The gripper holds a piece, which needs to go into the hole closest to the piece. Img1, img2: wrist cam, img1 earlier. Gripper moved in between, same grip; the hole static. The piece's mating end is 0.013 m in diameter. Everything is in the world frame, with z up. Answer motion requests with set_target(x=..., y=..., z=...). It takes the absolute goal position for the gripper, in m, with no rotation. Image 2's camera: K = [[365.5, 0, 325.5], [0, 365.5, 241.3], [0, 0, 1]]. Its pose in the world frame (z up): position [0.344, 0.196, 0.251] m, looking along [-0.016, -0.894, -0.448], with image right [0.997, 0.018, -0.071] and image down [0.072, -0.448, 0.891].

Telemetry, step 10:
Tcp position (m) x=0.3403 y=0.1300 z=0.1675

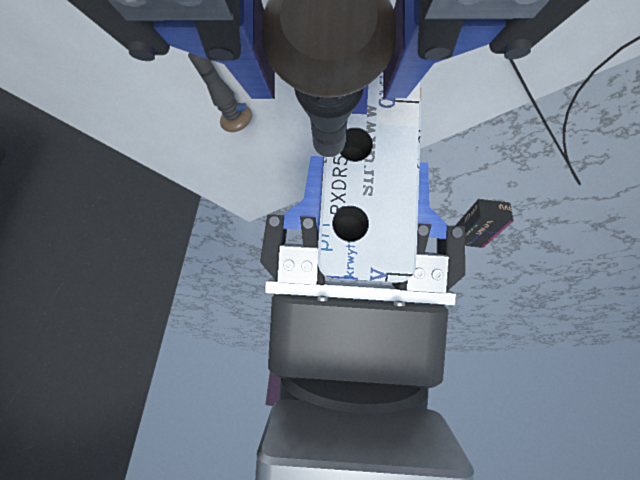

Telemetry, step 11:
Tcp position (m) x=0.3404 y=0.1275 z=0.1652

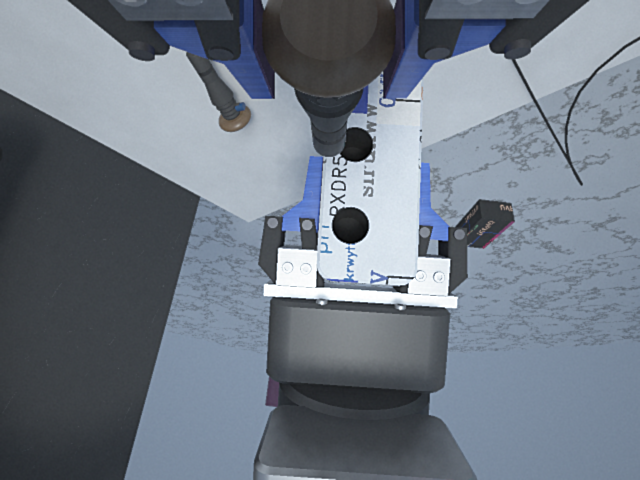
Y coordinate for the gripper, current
0.1275

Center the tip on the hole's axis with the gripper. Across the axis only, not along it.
set_target(x=0.3510, y=0.1277, z=0.1647)

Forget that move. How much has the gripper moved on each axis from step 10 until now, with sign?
x=0.0001 y=-0.0025 z=-0.0023
